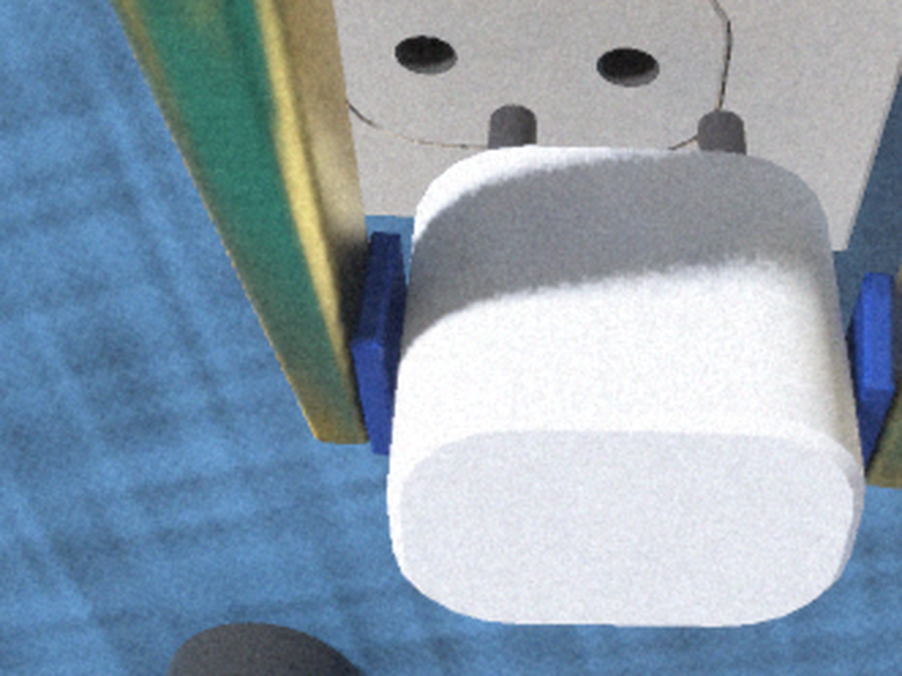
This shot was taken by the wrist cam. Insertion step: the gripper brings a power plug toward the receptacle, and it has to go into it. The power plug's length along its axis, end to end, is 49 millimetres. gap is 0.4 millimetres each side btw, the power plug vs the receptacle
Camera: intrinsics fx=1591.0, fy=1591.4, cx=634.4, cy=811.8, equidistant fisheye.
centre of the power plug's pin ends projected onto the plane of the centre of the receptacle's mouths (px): (622, 70)

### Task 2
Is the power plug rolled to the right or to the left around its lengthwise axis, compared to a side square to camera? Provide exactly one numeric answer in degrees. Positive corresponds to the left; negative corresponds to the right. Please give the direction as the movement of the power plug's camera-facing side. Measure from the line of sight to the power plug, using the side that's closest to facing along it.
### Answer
-3.5
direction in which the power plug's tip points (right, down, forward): [-0.02, -0.88, 0.47]
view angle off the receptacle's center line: 50.8 degrees

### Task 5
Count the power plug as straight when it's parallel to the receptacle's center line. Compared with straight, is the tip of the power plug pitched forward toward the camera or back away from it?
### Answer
The tip is pitched back away from the camera.
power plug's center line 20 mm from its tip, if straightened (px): (599, 303)
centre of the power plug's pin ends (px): (617, 121)

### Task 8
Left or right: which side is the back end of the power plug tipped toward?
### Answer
Right

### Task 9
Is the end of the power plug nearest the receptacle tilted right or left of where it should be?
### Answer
left
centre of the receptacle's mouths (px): (526, 60)
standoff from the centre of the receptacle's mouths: 6 mm
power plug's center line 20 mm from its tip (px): (619, 264)
